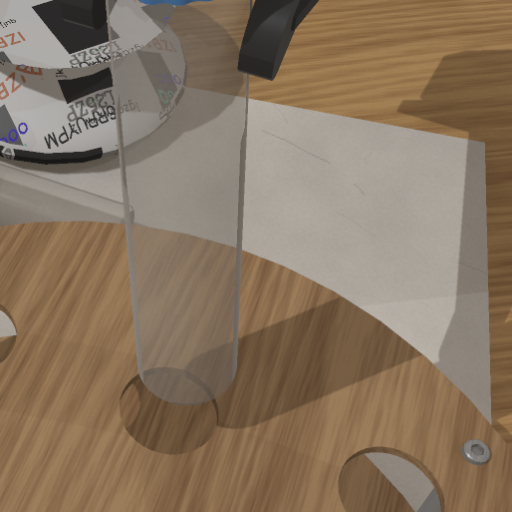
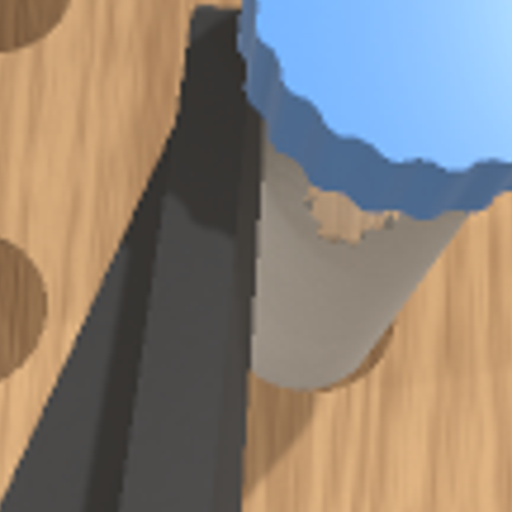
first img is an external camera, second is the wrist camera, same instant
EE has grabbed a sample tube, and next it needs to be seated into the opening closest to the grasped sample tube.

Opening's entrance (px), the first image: (168, 409)
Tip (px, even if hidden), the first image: (186, 365)
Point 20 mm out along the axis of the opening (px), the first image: (180, 358)
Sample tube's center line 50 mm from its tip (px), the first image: (182, 194)
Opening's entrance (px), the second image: (318, 312)
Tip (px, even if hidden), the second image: (302, 310)
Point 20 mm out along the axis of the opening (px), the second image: (310, 283)
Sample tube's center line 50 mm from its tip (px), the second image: (344, 211)
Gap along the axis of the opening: 15 mm
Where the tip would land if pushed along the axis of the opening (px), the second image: (308, 329)
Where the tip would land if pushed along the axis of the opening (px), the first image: (178, 402)
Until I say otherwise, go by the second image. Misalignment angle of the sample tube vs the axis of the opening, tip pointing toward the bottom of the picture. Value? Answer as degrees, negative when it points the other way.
1
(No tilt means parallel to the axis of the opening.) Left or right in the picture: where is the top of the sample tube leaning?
Right
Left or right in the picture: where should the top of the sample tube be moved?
Left
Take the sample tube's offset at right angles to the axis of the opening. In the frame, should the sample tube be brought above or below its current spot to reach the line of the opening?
Above
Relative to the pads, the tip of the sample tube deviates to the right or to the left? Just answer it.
Left
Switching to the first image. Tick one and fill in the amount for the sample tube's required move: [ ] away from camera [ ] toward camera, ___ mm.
Toward camera, 2 mm
